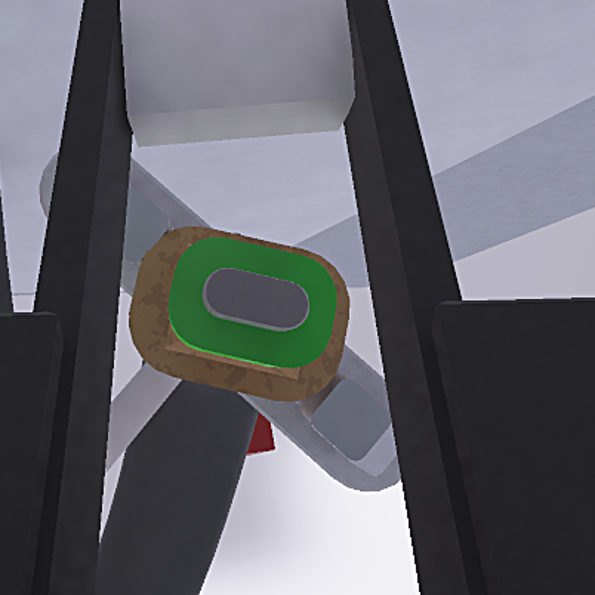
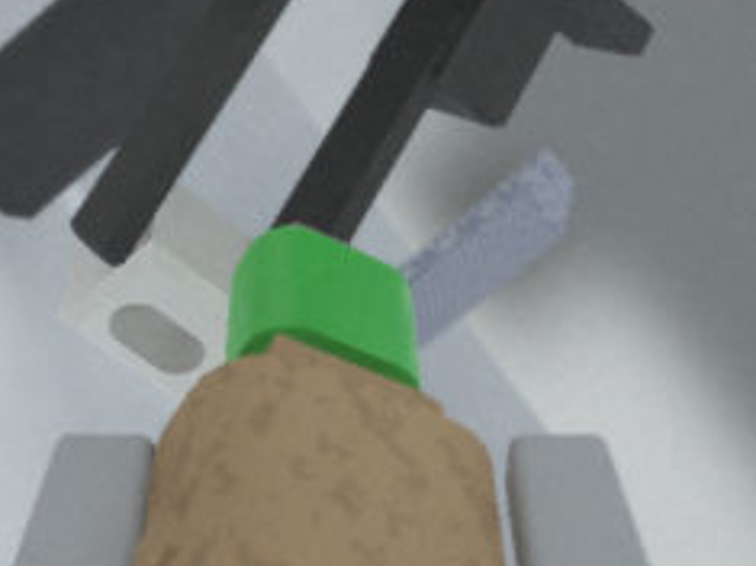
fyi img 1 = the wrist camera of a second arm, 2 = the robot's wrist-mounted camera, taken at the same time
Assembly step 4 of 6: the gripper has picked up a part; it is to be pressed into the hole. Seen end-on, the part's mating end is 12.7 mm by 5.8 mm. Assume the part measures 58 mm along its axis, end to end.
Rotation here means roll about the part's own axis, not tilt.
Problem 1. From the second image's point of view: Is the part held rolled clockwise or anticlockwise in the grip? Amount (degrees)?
Clockwise, 29 deg
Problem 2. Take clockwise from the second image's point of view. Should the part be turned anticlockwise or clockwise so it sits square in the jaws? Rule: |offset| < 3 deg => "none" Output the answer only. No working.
Anticlockwise
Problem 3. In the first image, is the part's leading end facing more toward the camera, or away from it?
Toward
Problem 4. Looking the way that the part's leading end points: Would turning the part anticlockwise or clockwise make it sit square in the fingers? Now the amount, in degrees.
Anticlockwise, 29 deg
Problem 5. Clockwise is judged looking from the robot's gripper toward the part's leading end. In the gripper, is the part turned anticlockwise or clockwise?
Clockwise
